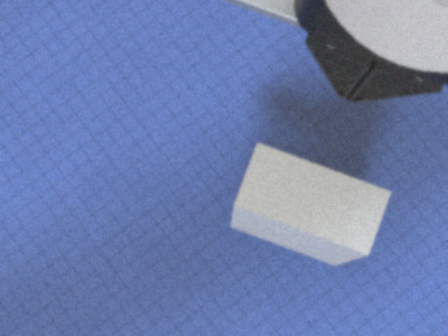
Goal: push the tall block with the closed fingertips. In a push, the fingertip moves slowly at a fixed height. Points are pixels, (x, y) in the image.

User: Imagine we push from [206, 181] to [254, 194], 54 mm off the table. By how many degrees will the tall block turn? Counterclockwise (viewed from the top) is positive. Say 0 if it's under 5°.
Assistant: 0
